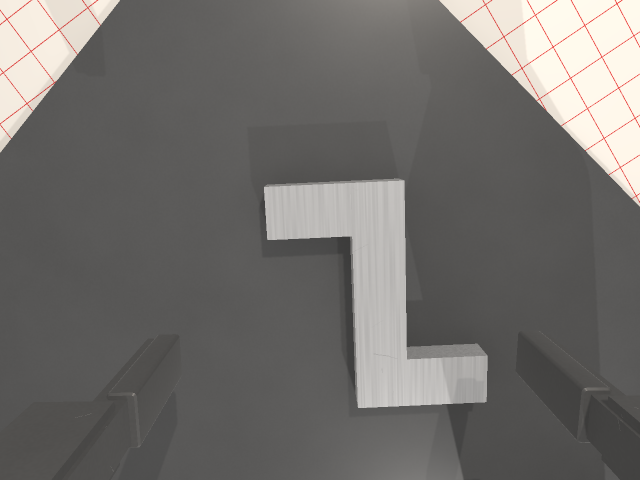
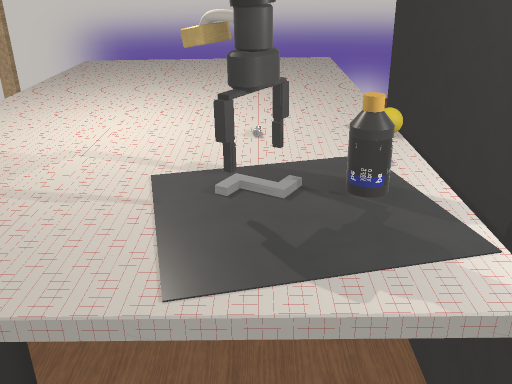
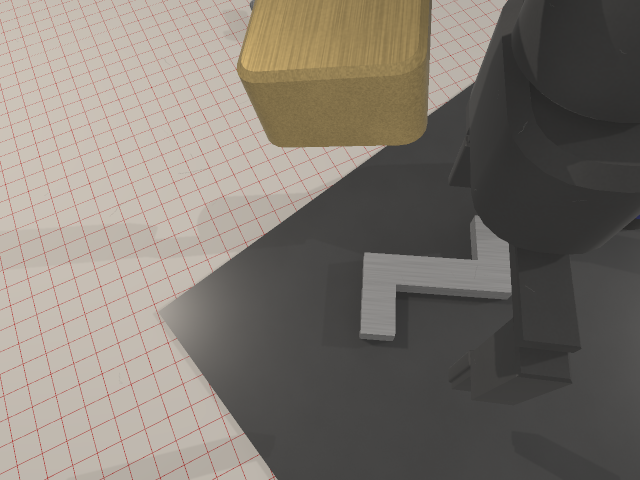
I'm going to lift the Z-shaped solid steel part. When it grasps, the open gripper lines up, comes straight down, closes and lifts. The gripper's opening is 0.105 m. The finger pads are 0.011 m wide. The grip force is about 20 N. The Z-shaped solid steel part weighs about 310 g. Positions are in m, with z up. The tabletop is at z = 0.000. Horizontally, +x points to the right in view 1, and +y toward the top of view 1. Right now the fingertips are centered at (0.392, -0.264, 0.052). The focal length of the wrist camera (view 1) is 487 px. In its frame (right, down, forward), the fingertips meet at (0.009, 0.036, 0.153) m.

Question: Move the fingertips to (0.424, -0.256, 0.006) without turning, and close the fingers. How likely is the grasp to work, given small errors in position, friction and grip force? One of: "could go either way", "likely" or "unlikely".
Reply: likely

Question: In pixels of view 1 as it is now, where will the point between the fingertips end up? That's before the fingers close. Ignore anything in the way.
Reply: (421, 287)

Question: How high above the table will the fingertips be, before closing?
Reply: 0.006 m
